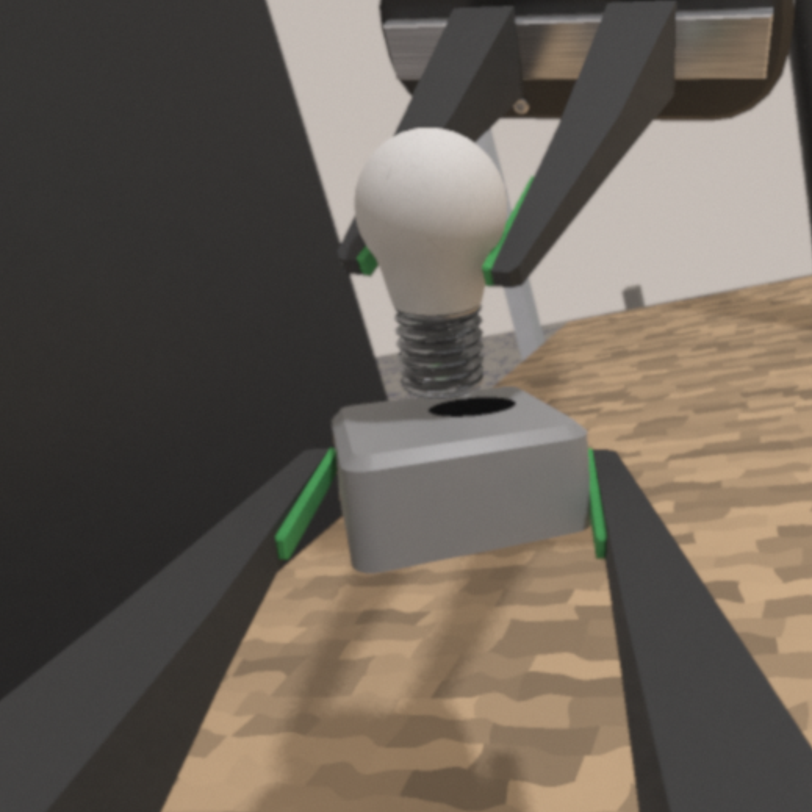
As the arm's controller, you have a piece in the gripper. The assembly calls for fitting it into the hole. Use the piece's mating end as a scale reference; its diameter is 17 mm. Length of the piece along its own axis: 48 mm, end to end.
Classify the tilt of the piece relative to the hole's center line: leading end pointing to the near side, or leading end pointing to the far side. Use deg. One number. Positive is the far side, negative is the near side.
13.7
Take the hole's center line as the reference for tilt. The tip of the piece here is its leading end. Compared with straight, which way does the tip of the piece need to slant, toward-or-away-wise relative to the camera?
Toward the camera
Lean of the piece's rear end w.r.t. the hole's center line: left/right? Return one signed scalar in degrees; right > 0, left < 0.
1.5
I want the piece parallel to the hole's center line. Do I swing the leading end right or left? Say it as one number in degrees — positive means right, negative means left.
1.5
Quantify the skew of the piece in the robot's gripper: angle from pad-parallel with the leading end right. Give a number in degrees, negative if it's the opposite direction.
0.0
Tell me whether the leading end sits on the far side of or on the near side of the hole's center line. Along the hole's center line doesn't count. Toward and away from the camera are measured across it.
near side
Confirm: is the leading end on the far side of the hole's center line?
no
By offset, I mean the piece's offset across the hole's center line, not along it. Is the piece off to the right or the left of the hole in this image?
The left
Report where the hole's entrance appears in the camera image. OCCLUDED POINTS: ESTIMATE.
(472, 406)
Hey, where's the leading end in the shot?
(442, 382)
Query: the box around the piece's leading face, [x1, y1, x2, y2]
[403, 367, 481, 398]
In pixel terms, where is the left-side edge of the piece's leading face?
(403, 384)
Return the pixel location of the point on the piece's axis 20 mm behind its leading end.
(436, 285)
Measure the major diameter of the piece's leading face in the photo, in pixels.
78
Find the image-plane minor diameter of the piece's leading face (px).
32
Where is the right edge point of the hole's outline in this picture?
(516, 402)
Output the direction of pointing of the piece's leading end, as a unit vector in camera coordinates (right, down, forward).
[0.00, 0.93, 0.37]
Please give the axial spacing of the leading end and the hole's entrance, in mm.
6.1
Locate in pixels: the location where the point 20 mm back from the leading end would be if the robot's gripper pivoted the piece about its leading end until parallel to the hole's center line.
(434, 281)
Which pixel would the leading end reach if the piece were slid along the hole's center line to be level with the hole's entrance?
(445, 411)
